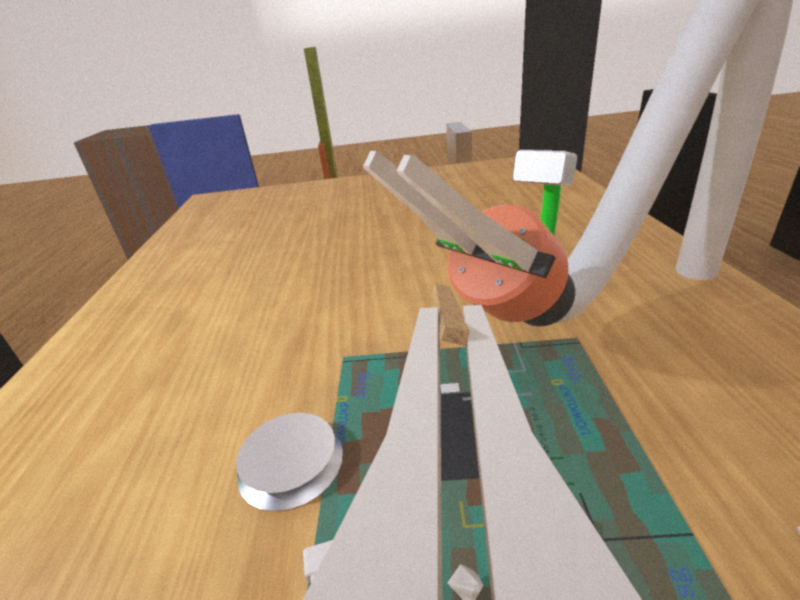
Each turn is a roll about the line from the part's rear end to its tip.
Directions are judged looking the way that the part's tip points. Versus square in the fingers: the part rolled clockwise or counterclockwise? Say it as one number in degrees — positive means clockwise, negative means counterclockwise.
18

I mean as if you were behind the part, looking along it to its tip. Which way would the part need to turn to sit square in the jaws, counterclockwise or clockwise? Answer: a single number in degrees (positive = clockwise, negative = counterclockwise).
-18

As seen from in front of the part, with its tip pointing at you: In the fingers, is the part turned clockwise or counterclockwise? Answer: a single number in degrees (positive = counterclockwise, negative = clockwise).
18

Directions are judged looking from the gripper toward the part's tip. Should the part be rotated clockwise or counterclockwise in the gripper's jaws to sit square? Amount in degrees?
Counterclockwise, 18°
